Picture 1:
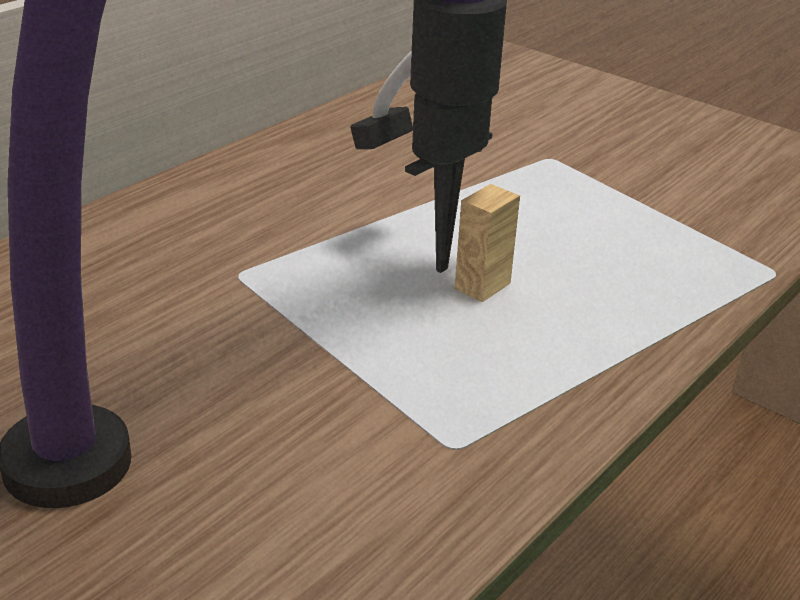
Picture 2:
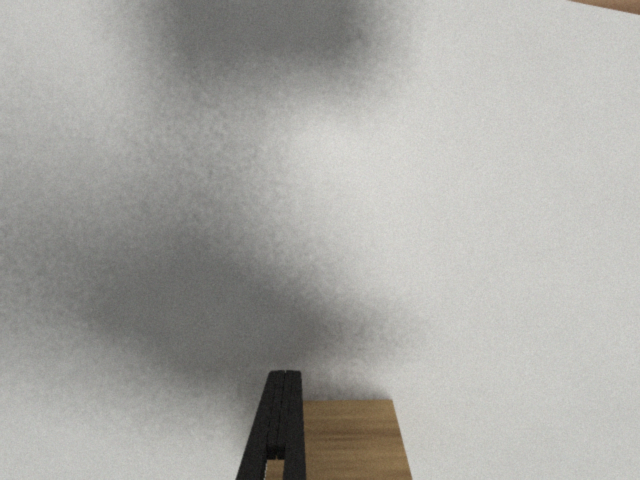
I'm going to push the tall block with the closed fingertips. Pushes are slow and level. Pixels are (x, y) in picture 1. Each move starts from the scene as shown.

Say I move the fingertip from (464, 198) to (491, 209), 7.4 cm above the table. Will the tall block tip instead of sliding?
Yes.

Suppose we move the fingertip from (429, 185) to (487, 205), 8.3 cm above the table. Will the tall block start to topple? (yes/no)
yes
